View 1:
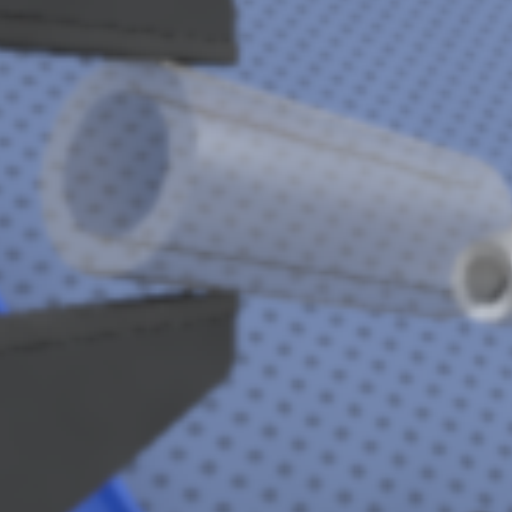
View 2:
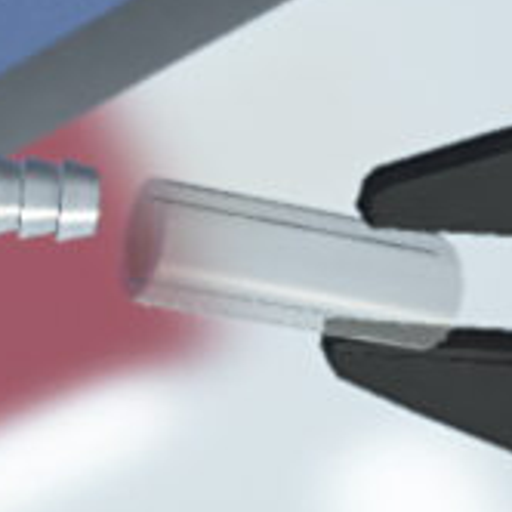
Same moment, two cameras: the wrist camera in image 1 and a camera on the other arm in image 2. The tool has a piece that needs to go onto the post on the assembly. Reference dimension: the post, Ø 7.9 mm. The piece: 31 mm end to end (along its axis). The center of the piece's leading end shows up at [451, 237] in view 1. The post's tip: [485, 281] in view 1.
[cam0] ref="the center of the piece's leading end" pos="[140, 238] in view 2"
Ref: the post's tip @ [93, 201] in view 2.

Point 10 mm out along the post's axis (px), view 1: [411, 289]

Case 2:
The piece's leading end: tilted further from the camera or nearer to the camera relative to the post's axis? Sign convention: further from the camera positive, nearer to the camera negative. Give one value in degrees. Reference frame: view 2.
-7.4
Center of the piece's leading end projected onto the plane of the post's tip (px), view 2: [89, 234]
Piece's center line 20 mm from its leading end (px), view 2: [327, 272]
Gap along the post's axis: 5.0 mm

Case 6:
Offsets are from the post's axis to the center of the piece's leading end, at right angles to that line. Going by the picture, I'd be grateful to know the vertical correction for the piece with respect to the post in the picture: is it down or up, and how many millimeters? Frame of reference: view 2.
Up, 3.2 mm

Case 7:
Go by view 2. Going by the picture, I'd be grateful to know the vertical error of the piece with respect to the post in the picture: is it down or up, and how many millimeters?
Down, 3.2 mm

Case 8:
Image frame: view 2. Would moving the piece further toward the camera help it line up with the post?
Yes

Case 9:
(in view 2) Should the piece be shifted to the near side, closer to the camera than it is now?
Yes
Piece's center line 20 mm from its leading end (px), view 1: [258, 195]
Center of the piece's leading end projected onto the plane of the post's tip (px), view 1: [486, 234]
